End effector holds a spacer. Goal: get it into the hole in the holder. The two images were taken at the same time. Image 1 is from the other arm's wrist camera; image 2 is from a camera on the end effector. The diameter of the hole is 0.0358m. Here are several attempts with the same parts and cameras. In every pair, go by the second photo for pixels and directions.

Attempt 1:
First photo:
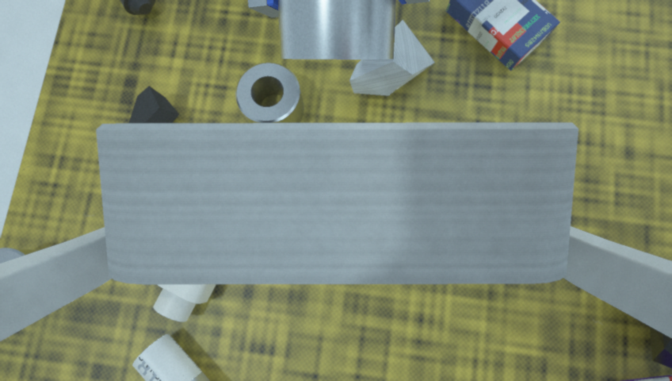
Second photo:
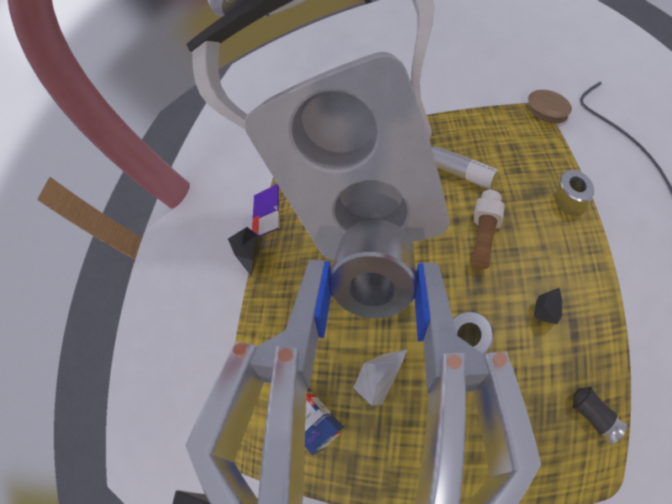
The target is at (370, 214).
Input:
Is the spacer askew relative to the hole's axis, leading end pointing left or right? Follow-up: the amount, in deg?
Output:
Right, 3.5°
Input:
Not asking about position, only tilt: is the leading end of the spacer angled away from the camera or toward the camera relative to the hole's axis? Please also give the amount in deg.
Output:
Away, 8.6°
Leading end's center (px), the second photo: (376, 253)
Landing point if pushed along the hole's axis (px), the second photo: (376, 225)
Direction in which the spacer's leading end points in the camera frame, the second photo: [0.17, -0.57, 0.80]

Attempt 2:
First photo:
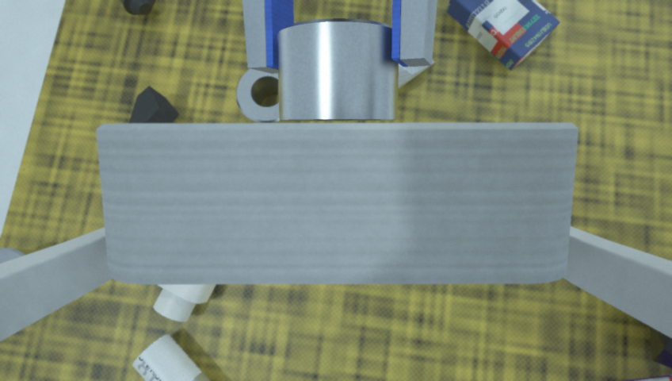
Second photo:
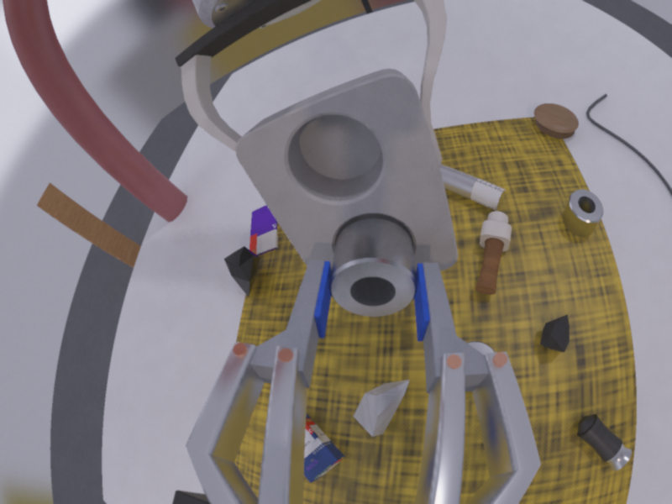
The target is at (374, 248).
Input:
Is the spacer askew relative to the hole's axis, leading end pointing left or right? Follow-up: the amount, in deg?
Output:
0.0°
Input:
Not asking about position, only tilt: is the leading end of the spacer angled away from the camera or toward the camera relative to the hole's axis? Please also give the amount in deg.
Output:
0.0°
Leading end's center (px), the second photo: (374, 250)
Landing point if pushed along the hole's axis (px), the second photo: (374, 248)
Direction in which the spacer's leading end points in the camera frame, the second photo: [0.11, -0.67, 0.74]

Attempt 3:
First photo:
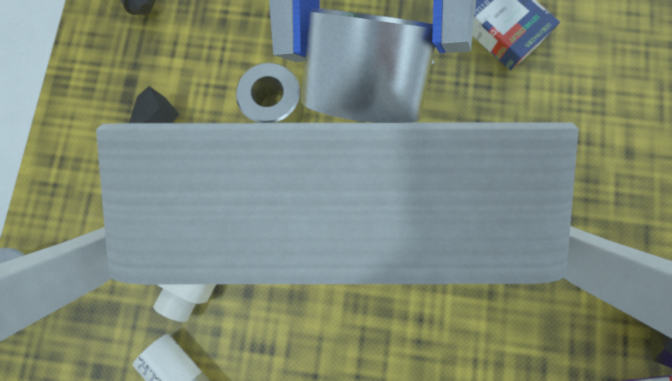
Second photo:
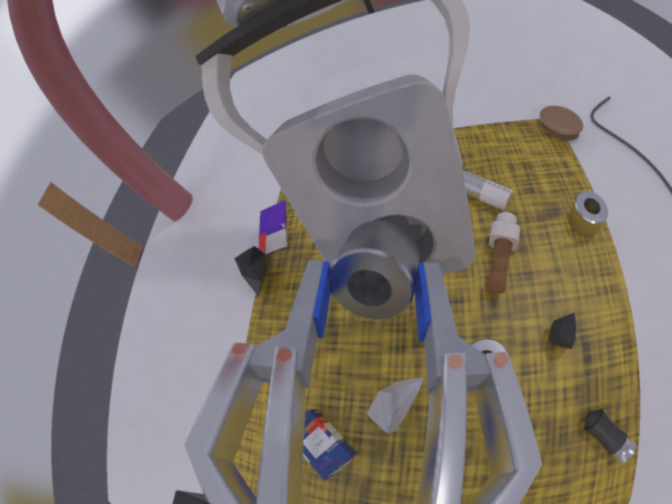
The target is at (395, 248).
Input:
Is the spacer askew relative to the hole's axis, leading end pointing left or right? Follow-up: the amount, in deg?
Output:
Right, 10.6°
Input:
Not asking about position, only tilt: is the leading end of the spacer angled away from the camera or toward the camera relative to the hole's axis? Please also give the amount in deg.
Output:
Away, 11.2°
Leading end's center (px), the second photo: (381, 255)
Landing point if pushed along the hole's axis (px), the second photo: (381, 248)
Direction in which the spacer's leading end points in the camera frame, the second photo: [0.31, -0.51, 0.80]

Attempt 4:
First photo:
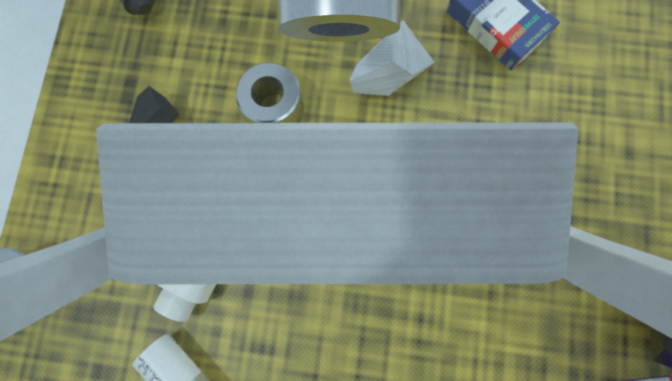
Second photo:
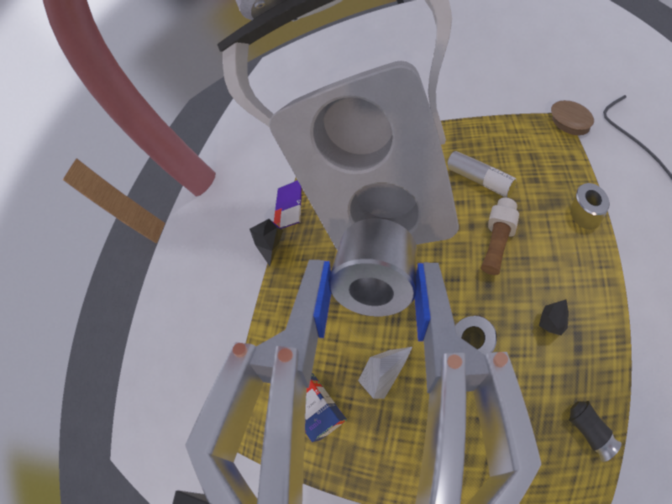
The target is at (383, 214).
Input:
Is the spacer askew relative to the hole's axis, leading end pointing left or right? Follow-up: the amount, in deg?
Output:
0.0°
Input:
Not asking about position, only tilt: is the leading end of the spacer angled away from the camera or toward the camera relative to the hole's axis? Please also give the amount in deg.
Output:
Away, 0.4°
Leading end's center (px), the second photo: (378, 249)
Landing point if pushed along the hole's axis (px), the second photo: (383, 214)
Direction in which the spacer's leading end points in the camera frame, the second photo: [0.21, -0.68, 0.70]

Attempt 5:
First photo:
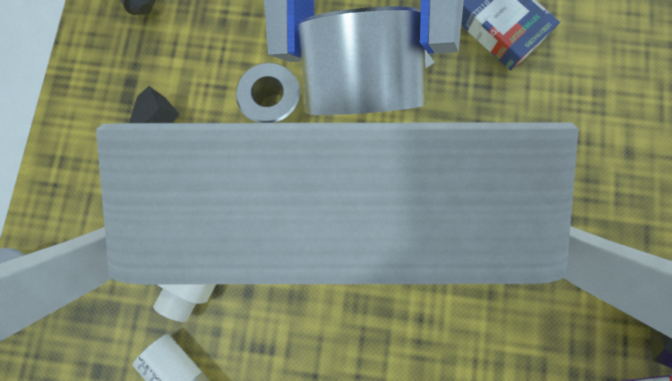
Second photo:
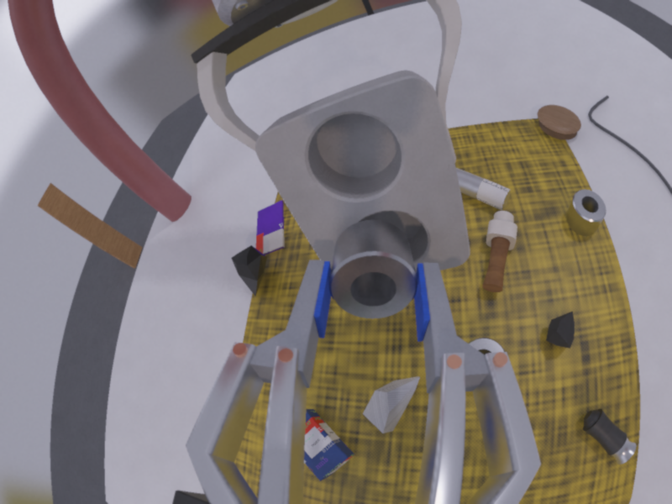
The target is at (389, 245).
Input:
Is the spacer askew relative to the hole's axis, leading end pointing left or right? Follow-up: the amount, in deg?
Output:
Left, 2.3°
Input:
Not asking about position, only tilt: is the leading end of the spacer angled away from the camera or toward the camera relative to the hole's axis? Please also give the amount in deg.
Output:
Away, 7.2°
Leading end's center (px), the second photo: (372, 253)
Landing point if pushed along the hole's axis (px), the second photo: (372, 246)
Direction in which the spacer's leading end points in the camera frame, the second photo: [0.08, -0.56, 0.82]

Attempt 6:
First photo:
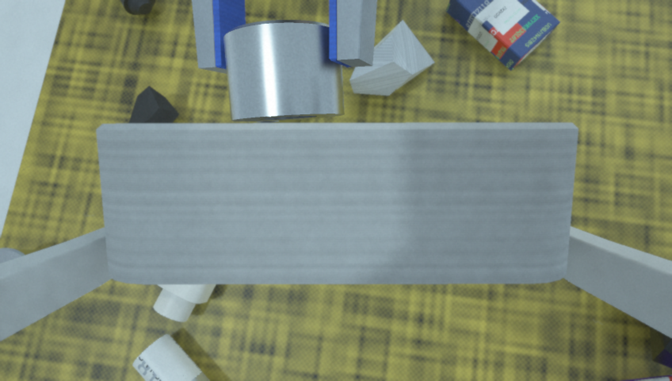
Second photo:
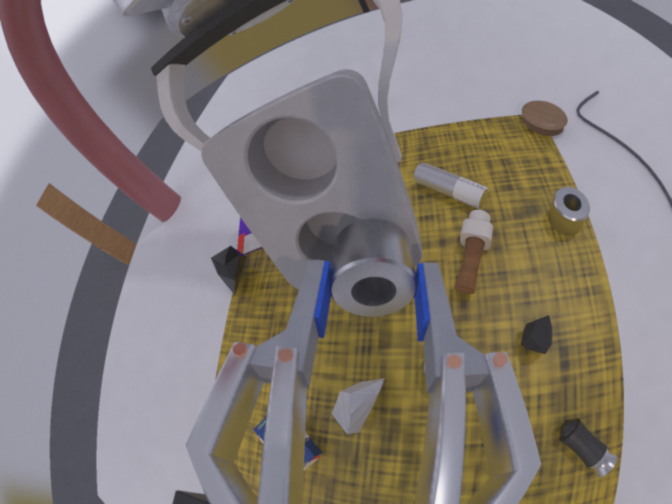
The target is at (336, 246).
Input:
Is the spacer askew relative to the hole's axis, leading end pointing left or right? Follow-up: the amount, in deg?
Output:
Left, 3.3°
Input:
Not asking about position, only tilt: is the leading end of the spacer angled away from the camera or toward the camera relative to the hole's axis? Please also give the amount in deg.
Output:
Away, 0.4°
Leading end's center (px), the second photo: (371, 250)
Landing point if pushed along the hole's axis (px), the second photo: (371, 247)
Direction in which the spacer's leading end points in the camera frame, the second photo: [0.05, -0.67, 0.74]
